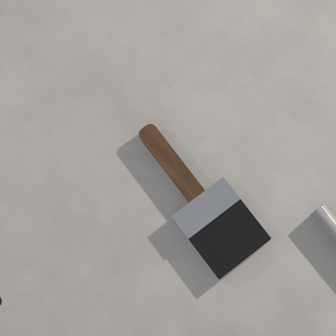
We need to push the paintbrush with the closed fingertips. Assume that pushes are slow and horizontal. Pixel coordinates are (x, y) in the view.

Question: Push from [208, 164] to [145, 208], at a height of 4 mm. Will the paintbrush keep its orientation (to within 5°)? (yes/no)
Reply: no
